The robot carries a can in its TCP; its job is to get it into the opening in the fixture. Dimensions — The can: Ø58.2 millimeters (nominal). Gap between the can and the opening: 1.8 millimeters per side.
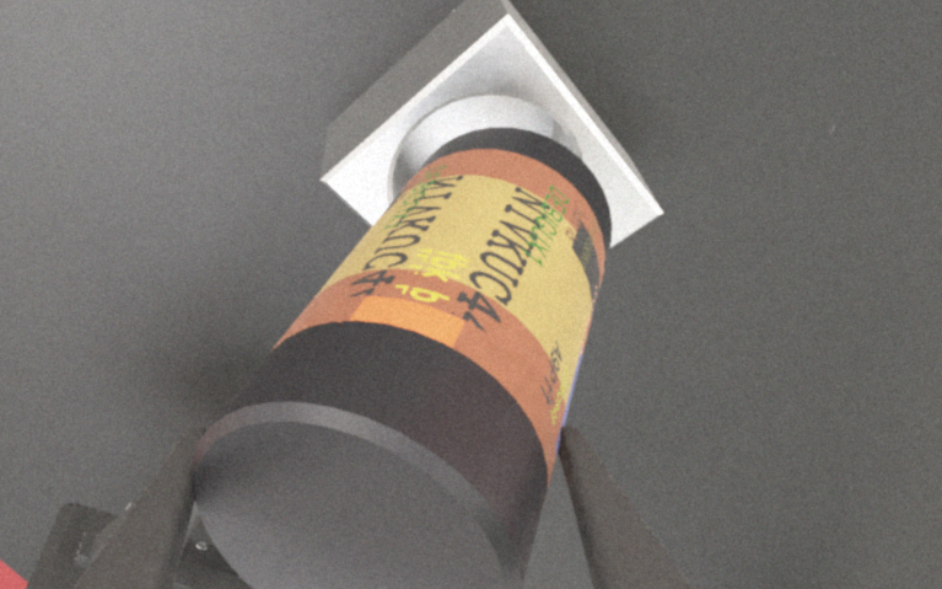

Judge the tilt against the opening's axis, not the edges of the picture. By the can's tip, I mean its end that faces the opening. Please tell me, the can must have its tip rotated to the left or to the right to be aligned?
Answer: To the left.

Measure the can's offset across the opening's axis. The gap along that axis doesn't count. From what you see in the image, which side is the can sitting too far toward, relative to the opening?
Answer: The right

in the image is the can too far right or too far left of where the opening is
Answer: too far right

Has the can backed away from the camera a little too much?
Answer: No

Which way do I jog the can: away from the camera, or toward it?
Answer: away

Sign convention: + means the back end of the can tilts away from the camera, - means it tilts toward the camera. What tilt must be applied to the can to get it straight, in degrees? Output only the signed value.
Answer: +8

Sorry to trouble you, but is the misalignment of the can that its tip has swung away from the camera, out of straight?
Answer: Yes

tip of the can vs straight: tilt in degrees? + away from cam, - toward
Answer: +8°
